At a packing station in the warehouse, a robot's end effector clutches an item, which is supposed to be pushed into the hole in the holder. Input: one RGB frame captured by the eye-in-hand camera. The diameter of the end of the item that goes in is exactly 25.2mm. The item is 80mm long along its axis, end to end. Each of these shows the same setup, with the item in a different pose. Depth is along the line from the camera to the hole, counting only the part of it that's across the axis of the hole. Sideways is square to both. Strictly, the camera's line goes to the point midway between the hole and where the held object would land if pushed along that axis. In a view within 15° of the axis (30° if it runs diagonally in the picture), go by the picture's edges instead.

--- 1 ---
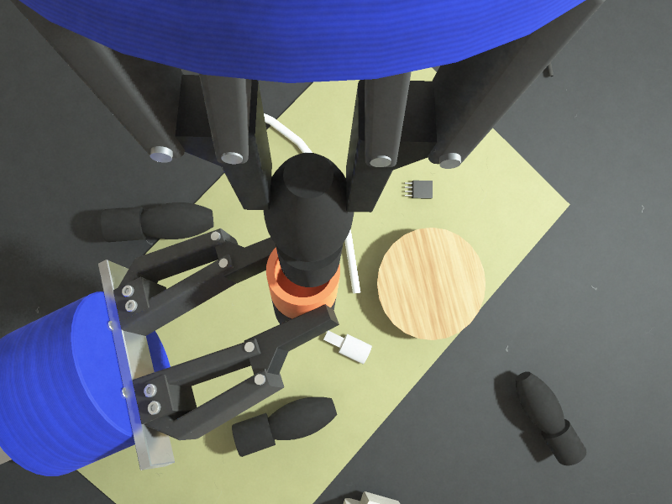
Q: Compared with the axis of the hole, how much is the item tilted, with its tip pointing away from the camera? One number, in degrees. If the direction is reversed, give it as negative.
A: 5
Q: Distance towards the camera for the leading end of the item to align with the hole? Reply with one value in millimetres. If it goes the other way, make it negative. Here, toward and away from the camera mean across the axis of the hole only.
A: 0
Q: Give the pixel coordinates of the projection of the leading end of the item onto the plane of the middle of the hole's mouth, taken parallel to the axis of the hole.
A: (309, 269)
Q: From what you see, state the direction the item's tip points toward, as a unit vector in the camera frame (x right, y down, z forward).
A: [-0.02, 0.29, 0.96]

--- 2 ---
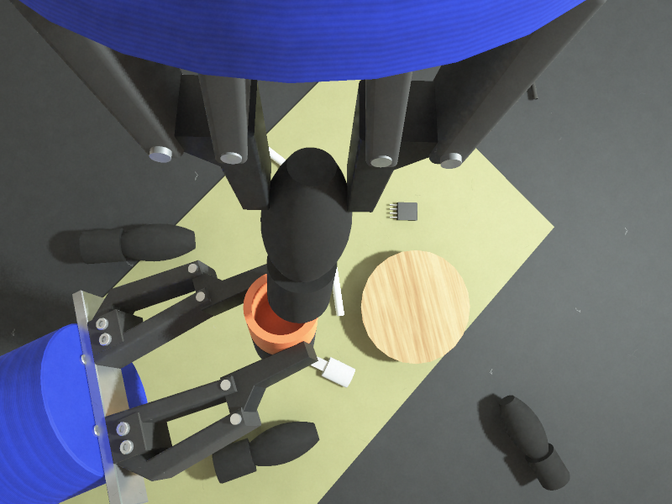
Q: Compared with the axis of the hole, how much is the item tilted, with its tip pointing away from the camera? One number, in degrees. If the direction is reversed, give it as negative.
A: -8
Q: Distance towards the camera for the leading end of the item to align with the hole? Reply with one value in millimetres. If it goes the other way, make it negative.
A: -1
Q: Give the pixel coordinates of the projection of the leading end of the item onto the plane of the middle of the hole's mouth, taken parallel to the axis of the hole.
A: (298, 306)
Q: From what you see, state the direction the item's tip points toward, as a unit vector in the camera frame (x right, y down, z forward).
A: [-0.09, 0.51, 0.86]

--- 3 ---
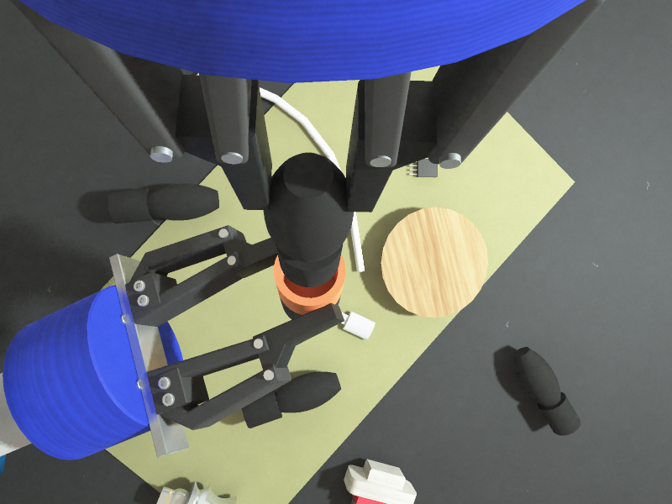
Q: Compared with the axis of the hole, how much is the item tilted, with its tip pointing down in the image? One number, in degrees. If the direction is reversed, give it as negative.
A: 0
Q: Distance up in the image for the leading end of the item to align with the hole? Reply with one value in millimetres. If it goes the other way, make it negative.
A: 0
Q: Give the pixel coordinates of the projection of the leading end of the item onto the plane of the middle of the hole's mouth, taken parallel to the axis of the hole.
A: (309, 270)
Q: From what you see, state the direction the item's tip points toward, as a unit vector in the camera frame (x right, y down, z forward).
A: [-0.02, 0.29, 0.96]

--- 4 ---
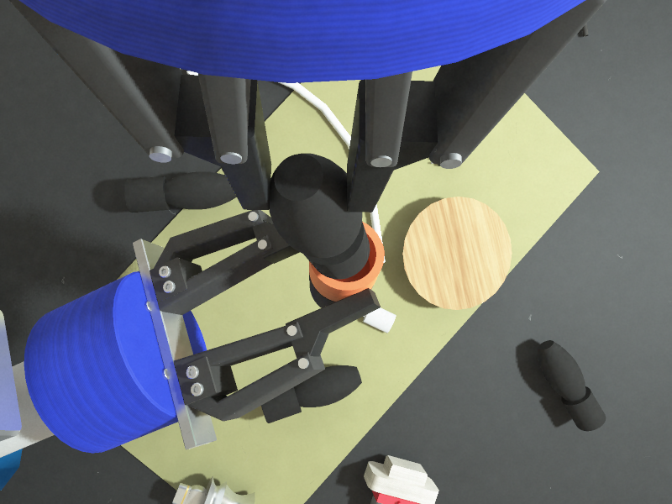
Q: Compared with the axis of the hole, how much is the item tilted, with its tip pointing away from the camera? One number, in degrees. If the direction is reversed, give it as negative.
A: 5
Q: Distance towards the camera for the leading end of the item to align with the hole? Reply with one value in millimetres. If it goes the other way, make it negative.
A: -1
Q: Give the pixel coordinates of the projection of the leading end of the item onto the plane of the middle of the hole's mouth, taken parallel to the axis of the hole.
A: (339, 255)
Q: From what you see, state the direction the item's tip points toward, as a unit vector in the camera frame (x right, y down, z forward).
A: [0.17, 0.24, 0.96]

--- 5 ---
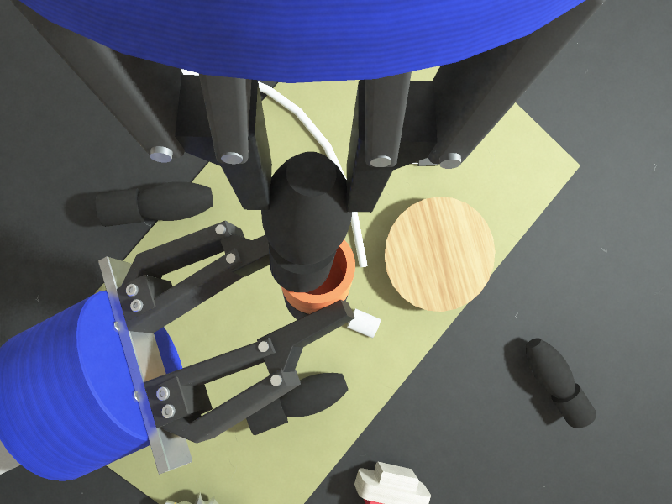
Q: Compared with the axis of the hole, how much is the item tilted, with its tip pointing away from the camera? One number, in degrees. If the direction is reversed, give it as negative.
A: -2
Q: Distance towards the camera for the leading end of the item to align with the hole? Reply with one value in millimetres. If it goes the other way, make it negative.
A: 0
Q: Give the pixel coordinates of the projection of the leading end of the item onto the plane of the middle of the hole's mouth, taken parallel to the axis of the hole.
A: (300, 264)
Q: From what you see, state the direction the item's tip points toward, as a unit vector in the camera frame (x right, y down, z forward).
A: [-0.08, 0.33, 0.94]

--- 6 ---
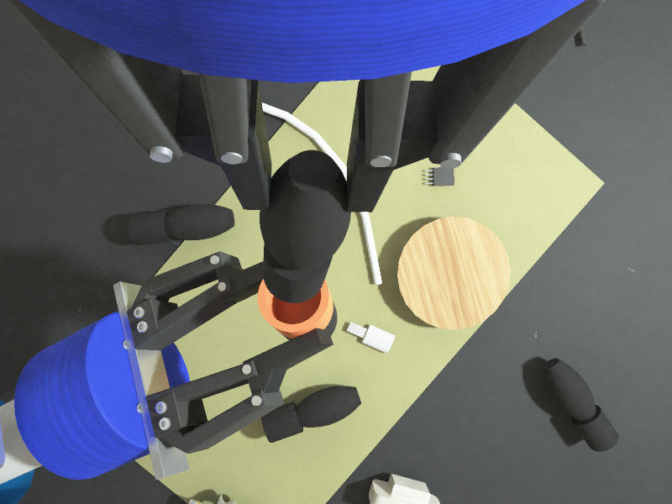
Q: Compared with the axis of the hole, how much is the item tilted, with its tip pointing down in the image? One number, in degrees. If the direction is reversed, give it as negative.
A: 6
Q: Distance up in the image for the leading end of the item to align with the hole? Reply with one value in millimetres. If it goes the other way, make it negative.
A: -4
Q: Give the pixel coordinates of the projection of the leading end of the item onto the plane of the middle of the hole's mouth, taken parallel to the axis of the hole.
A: (301, 287)
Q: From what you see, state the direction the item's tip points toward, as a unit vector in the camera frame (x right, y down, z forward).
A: [-0.12, 0.39, 0.91]

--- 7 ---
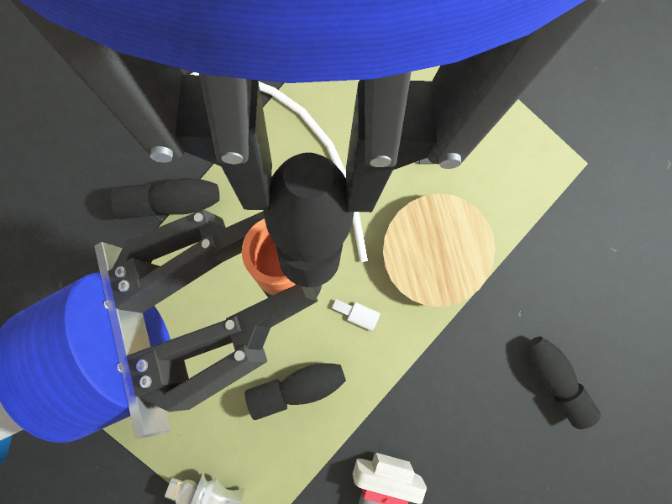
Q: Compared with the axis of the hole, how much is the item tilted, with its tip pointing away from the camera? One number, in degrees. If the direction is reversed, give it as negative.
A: 2
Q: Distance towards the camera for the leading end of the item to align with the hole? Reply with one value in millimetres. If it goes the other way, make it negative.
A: -14
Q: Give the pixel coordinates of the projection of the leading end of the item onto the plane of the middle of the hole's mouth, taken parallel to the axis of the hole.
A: (312, 267)
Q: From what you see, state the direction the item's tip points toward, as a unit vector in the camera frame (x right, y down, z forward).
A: [-0.02, 0.29, 0.96]

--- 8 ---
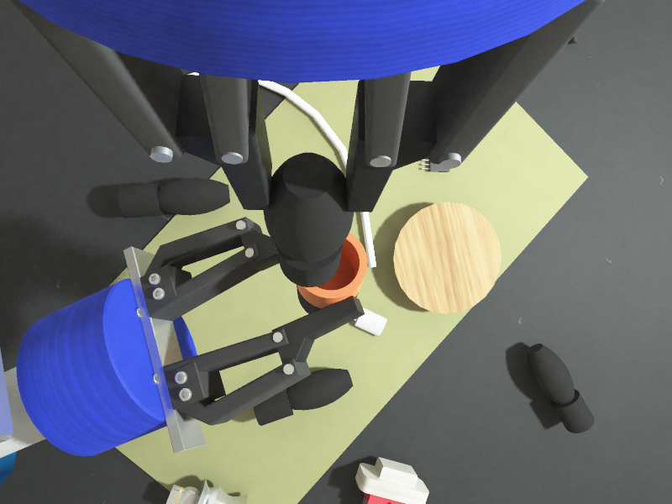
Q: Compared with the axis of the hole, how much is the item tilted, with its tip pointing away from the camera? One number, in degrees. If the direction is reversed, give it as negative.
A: 0
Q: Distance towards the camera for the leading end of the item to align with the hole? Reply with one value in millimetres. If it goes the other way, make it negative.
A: -3
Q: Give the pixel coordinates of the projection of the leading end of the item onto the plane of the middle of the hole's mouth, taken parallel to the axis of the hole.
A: (309, 266)
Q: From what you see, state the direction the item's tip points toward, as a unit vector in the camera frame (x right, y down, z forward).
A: [-0.02, 0.29, 0.96]
